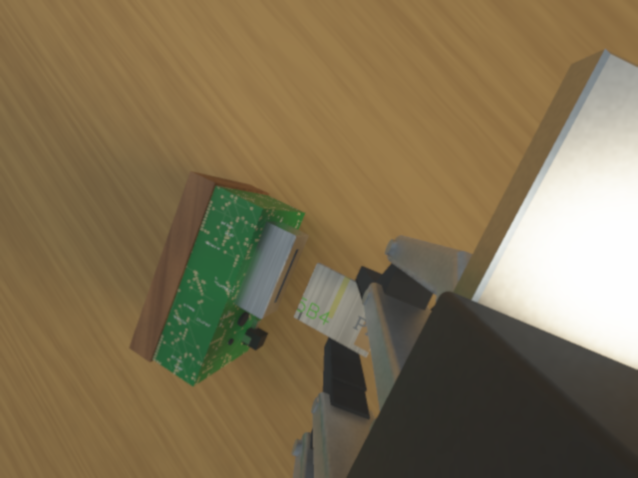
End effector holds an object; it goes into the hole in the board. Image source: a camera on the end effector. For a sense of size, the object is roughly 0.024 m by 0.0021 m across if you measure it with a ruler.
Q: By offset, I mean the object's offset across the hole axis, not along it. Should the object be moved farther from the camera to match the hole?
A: Yes
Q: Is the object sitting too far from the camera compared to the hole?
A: No
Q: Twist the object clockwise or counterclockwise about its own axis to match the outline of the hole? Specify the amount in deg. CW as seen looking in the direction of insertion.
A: 0°
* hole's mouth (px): (286, 276)
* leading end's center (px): (306, 289)
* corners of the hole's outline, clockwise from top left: (296, 249), (298, 248), (276, 301), (273, 303)
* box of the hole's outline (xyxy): [273, 248, 298, 303]
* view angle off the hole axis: 72°
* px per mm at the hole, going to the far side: 0.7
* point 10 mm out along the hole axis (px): (306, 287)
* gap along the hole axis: 1.11 cm
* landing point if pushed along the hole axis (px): (282, 277)
